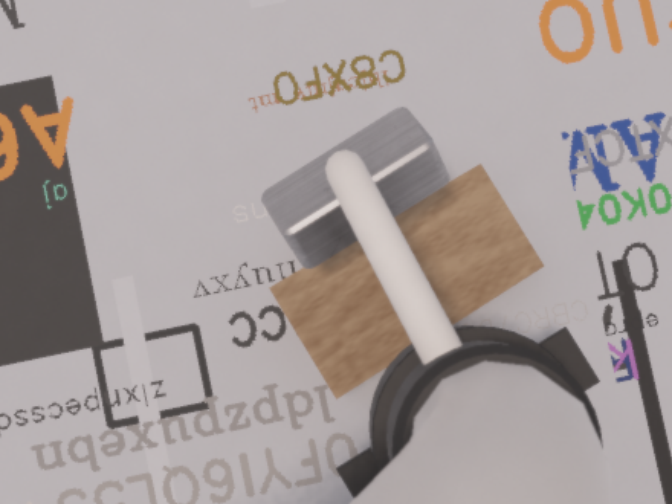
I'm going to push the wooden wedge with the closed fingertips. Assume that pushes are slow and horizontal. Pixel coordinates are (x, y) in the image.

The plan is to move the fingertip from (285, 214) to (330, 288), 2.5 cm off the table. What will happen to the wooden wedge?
It slides, and turns counterclockwise by about 15° (seen from above).

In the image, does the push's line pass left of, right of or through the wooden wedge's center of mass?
Left of it

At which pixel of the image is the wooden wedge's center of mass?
(380, 295)

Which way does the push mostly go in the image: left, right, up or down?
down
